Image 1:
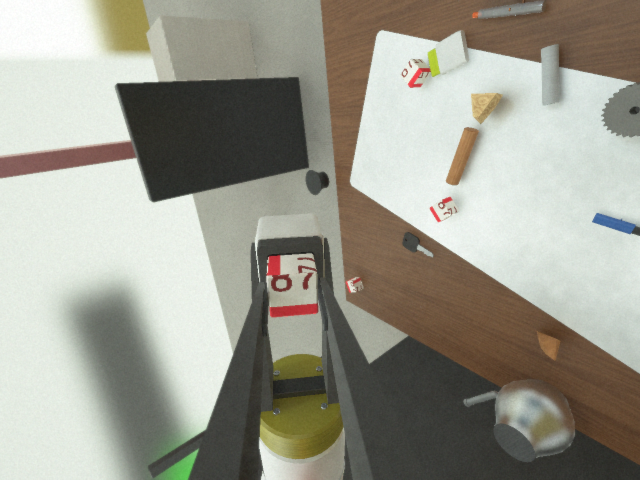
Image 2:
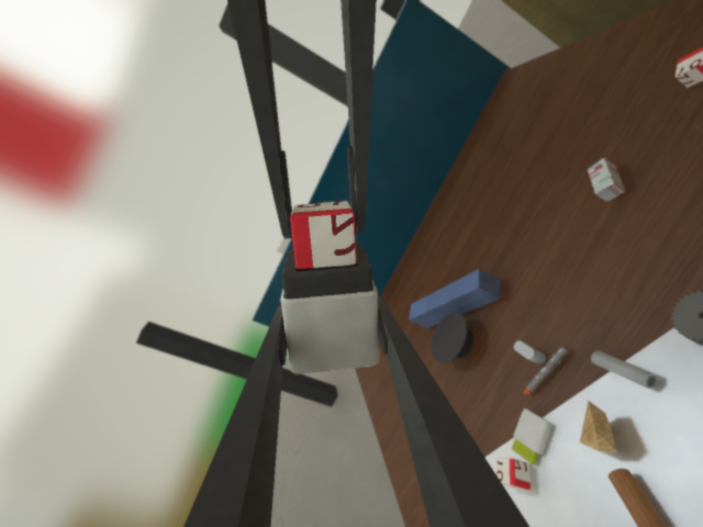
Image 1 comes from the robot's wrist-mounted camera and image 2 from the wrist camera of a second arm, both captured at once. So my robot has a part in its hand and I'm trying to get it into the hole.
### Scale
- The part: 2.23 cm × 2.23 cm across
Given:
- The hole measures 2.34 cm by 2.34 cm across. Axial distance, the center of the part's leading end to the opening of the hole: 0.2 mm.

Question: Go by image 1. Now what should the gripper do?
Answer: It's lined up and straight, so slide it straight in.
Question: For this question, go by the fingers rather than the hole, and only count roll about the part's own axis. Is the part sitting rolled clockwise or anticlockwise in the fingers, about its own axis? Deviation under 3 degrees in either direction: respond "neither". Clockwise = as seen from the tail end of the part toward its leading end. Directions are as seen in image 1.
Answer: neither
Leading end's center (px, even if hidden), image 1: (291, 273)
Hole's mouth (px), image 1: (291, 273)
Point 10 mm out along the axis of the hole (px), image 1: (292, 284)
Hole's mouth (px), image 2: (326, 258)
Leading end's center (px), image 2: (326, 258)
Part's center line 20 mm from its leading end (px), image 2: (321, 208)
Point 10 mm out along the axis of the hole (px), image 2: (323, 234)
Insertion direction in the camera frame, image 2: [0.06, 0.94, 0.34]
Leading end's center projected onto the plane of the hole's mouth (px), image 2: (326, 258)
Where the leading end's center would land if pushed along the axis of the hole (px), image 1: (291, 273)
